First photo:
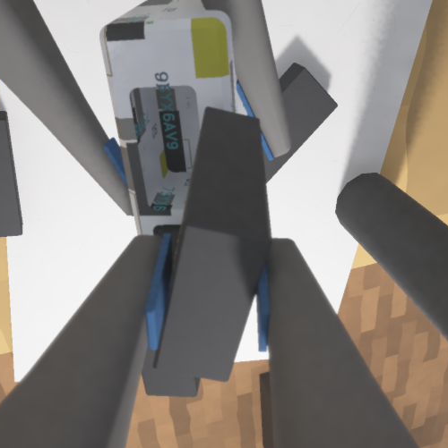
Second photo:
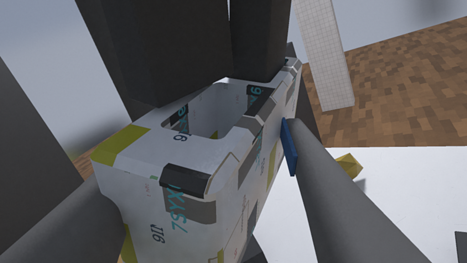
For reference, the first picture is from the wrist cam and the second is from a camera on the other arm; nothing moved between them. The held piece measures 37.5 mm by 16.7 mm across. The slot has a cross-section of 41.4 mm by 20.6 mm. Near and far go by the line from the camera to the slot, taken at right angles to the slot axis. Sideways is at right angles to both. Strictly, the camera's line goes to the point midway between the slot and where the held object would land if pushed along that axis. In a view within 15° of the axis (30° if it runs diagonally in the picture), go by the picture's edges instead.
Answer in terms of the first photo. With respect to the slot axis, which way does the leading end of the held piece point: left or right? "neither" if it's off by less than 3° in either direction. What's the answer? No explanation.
Left
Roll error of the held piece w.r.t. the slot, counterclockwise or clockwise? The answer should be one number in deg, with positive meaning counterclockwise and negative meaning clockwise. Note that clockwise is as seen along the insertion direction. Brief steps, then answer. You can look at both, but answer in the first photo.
Across its leading end, its midline runs from [196, 163] to [242, 174]
Matched to the slot, that would run from [195, 170] to [243, 167]
So it's rolled about 17° clockwise
Final answer: -17
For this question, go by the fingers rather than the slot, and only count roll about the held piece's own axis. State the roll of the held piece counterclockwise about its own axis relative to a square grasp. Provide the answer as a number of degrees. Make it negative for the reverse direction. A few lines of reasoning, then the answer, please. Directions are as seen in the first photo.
Across its leading end, its midline runs from [196, 163] to [242, 174]
Square in the fingers, that would run from [195, 168] to [243, 169]
So it's rolled about 12° clockwise
Final answer: -12
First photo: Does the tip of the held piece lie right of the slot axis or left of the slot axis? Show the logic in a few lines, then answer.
Leading end at [219, 169], slot at [170, 152]
Gap along the axis ≈ 2.5 mm
Pushed straight in, it lands at [220, 165]
Its miss has a component of 51.5 px right
Scale that way ≈ 3.16 px/mm
Offset = 51.5 / 3.16 = 16.3 mm
Final answer: Right
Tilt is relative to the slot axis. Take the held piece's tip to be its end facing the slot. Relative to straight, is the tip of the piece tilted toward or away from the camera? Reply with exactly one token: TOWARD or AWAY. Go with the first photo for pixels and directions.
AWAY
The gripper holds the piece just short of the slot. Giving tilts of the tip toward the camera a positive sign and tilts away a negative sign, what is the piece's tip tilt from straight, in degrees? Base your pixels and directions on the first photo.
-4°
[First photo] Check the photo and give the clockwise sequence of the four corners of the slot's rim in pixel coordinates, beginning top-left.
[127, 88], [195, 84], [208, 209], [149, 210]
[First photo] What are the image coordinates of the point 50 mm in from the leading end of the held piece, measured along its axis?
[212, 250]
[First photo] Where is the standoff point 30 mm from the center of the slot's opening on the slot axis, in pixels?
[148, 194]
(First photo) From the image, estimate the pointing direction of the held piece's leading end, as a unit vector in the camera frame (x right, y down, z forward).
[0.03, -0.52, 0.85]
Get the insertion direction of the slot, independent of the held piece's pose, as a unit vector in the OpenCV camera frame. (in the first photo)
[0.12, -0.55, 0.83]
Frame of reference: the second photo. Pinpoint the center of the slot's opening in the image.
[218, 104]
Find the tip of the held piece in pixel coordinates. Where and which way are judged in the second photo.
[185, 86]
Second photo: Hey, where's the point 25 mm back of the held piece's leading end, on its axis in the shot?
[172, 12]
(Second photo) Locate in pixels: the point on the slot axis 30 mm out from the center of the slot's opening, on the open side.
[216, 8]
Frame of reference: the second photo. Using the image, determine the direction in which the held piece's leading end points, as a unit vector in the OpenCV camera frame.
[0.08, 0.87, 0.49]
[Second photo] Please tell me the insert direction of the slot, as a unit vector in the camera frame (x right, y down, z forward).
[-0.01, 0.86, 0.51]
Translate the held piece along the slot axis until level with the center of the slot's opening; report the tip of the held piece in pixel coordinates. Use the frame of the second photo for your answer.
[186, 92]
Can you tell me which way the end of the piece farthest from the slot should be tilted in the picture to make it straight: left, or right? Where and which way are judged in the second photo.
Right
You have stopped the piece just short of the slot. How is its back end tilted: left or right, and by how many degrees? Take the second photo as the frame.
Left, 5°
